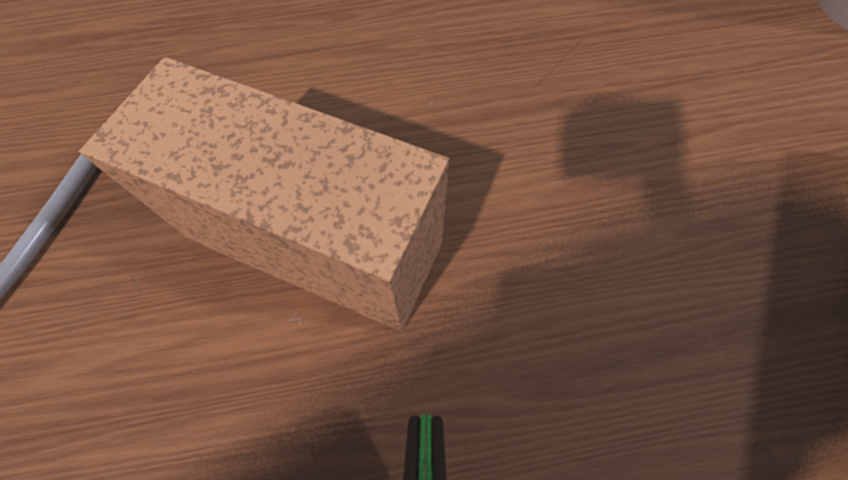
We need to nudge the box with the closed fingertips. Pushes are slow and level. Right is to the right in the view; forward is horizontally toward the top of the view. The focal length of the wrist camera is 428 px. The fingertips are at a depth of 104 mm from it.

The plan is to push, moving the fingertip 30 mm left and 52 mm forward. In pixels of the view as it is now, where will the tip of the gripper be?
[322, 252]

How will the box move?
It slides, and turns counterclockwise by about 20° (seen from above).
